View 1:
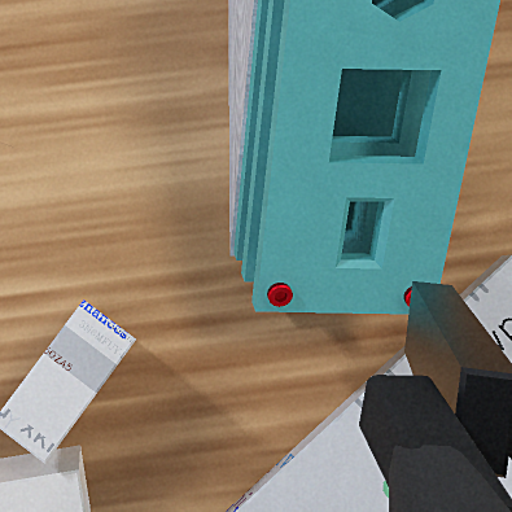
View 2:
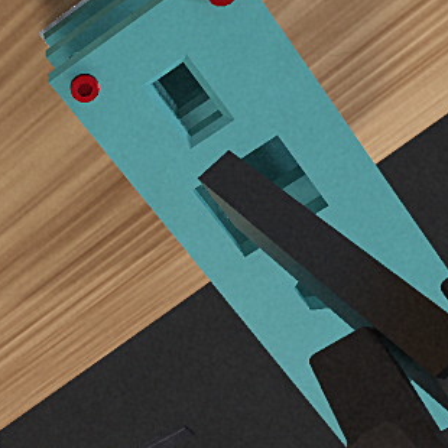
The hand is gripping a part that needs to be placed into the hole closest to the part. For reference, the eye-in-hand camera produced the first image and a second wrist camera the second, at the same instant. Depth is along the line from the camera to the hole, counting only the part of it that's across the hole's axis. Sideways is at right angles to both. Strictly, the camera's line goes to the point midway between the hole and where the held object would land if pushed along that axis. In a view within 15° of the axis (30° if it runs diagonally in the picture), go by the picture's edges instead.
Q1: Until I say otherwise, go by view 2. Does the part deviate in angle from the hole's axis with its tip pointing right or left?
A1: Left
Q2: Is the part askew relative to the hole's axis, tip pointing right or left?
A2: Left
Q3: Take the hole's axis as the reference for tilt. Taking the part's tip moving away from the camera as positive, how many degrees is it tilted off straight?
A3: -12°
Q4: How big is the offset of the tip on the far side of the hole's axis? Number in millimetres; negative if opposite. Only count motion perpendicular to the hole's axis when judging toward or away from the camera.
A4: -0.3
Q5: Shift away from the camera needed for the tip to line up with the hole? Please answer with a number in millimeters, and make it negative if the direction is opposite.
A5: 0.3
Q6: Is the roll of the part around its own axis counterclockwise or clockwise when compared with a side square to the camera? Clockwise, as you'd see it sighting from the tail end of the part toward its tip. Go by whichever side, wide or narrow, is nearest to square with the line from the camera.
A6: Clockwise
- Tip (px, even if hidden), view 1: (427, 318)
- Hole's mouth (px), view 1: (364, 233)
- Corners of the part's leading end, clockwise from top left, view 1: (415, 283), (447, 287), (439, 352), (407, 348)
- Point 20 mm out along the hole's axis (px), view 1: (392, 271)
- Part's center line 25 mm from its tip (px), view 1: (448, 357)
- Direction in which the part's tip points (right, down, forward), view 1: [0.27, -0.13, 0.95]
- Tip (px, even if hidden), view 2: (229, 187)
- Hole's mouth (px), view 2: (188, 102)
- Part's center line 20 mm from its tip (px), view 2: (302, 246)
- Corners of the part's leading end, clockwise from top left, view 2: (199, 176), (225, 152), (258, 198), (234, 220)
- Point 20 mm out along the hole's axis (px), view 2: (207, 141)
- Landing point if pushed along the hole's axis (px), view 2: (187, 101)
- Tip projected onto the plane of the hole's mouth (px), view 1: (364, 234)
